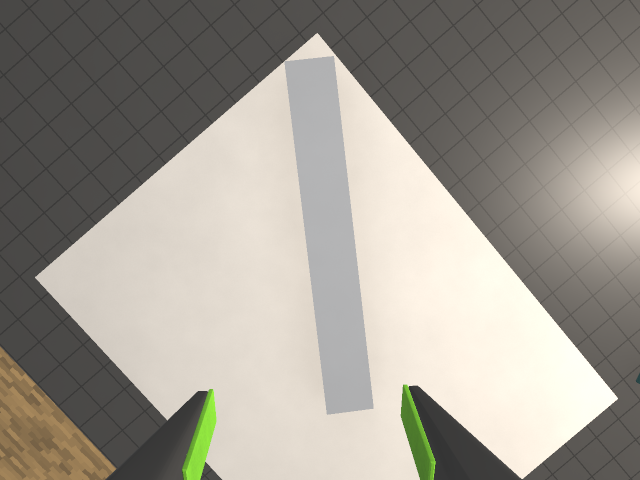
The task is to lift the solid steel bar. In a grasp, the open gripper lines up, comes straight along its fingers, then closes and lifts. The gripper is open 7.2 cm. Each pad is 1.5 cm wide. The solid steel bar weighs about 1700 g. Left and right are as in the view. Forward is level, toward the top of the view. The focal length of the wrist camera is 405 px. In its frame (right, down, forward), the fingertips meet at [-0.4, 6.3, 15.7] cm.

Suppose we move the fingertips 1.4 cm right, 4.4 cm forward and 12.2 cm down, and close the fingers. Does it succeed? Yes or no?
No

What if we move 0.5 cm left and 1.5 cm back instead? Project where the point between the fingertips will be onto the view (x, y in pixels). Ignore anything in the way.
[295, 440]

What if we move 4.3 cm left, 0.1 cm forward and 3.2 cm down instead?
[215, 369]

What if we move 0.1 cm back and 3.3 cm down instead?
[308, 372]

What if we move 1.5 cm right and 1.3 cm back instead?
[346, 435]

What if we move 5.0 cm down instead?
[308, 357]

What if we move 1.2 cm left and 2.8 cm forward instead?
[277, 330]

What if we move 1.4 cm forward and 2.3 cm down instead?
[308, 346]
